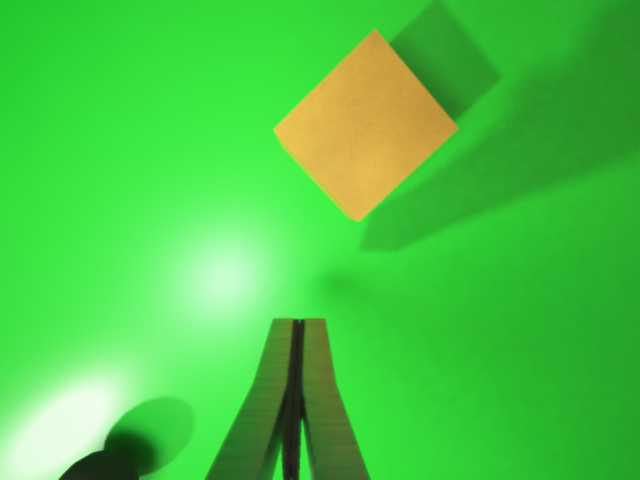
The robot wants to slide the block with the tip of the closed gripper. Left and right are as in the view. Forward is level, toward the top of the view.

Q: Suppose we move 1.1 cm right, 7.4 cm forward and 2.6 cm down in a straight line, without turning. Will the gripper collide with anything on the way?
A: Yes.
